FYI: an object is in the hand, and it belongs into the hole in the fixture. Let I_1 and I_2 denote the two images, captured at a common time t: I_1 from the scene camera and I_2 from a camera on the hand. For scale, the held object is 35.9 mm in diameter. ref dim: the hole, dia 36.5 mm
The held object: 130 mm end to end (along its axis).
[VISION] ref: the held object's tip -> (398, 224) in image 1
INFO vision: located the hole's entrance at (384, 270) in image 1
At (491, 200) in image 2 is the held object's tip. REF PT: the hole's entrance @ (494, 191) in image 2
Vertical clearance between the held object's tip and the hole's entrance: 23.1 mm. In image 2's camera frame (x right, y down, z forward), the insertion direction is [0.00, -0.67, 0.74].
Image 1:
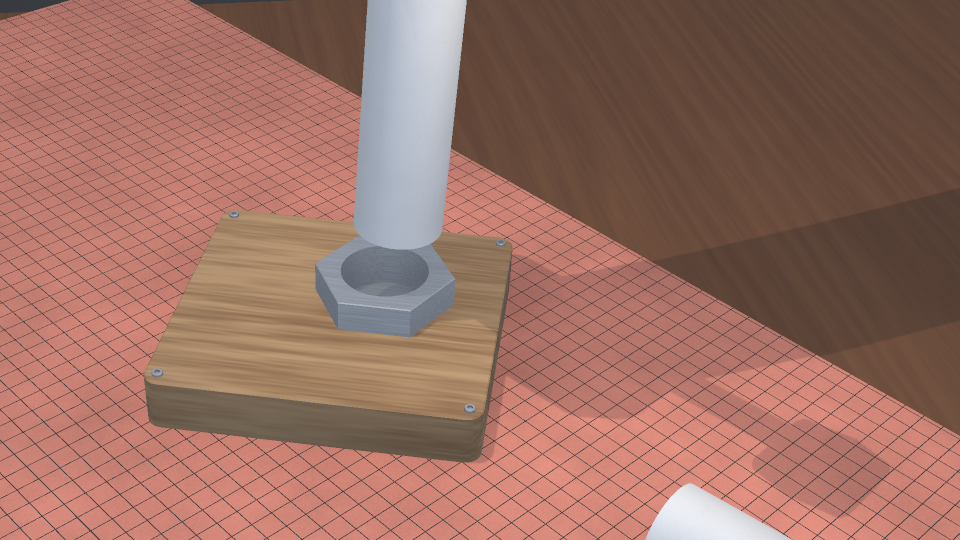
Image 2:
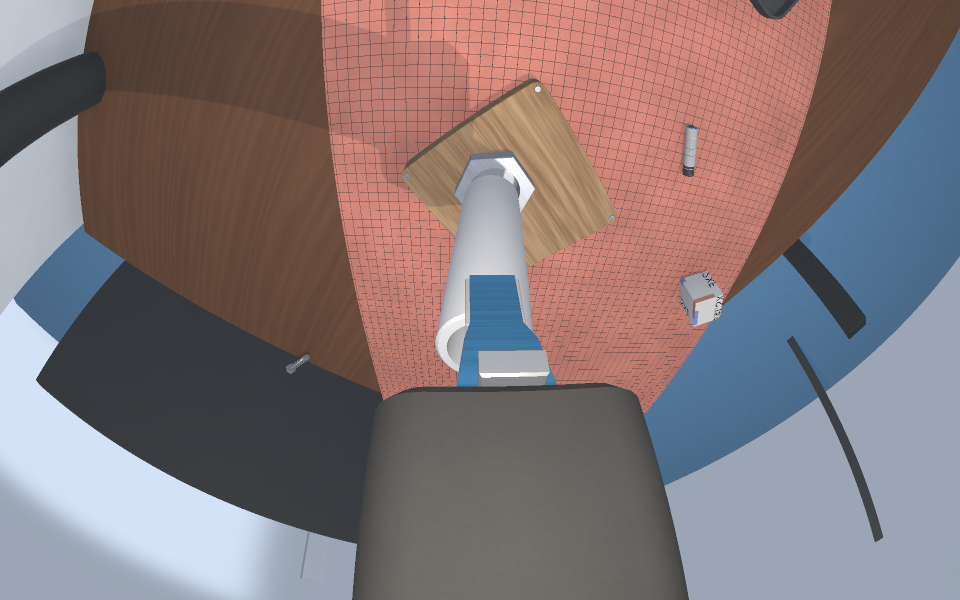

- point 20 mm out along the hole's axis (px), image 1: (385, 230)
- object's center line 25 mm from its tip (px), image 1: (402, 171)
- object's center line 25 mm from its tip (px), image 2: (490, 217)
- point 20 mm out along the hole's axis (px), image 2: (495, 203)
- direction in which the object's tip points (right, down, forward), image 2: [0.04, -0.64, 0.77]
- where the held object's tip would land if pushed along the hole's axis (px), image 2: (490, 186)
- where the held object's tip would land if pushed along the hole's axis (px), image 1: (397, 271)
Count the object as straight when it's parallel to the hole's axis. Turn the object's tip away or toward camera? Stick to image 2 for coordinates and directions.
toward
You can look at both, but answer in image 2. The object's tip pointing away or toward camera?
away
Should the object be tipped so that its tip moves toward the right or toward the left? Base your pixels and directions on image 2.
Its tip should move toward the left.
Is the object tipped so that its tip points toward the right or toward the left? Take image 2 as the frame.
Its tip points toward the right.
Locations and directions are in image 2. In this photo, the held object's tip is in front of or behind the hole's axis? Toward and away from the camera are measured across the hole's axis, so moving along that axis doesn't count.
in front
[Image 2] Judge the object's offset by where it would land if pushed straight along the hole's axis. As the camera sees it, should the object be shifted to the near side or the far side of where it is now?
the far side
